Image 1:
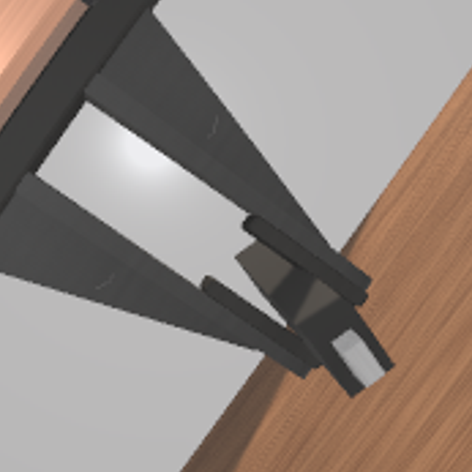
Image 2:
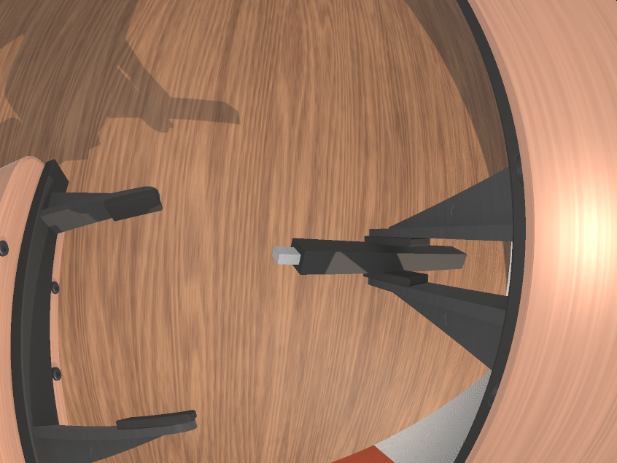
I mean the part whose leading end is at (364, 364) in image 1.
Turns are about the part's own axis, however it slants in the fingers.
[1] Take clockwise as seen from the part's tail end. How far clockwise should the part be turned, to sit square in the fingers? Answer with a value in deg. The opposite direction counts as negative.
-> +19
